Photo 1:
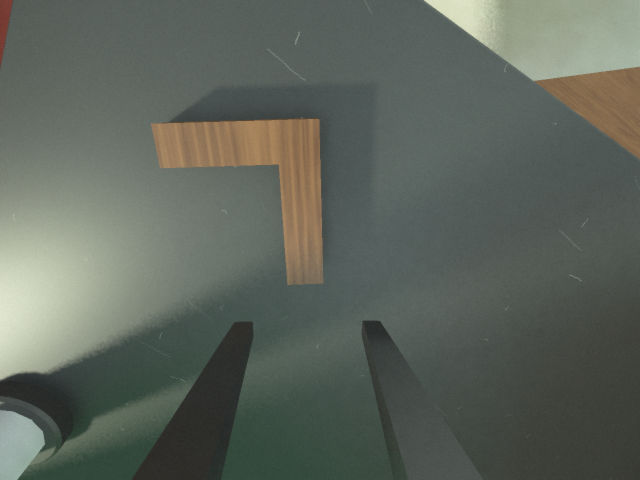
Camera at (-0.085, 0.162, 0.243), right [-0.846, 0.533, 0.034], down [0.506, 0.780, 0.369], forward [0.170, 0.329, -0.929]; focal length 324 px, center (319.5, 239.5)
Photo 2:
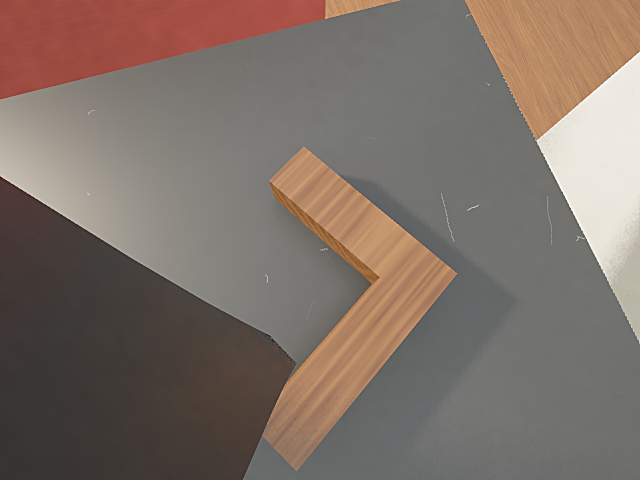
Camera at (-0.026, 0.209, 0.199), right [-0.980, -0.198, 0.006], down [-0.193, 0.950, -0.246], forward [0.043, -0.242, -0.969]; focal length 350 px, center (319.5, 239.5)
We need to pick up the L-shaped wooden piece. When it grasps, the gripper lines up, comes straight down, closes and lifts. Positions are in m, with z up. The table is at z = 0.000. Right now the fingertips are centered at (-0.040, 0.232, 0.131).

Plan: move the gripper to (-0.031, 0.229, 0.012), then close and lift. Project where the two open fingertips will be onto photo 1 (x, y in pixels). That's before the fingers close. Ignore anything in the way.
(266, 232) and (325, 233)

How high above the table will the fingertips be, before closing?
0.012 m

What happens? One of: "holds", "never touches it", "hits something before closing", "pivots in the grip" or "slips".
holds
